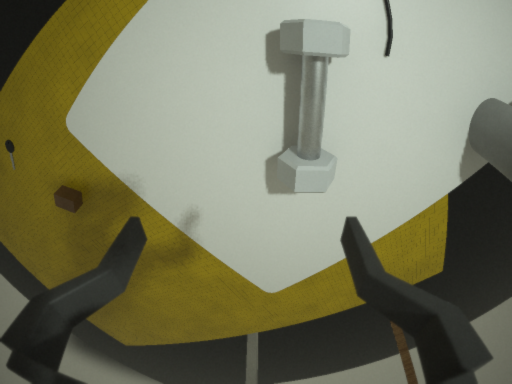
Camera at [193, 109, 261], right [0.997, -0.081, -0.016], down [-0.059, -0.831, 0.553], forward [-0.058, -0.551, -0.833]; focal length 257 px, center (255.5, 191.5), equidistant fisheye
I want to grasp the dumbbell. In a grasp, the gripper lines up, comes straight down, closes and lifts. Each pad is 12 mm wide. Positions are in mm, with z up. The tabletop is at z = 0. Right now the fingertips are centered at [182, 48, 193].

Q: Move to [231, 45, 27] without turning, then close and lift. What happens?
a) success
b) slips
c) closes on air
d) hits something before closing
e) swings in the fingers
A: a

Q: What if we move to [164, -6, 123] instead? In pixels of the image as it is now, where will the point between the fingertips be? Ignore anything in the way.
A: [231, 220]

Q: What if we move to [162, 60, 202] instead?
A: [172, 222]

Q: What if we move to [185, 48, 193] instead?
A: [249, 230]

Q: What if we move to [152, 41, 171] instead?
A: [182, 210]

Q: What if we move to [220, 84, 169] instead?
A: [338, 107]

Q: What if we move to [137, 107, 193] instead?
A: [76, 84]

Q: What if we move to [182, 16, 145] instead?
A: [251, 214]

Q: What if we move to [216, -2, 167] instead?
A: [314, 259]
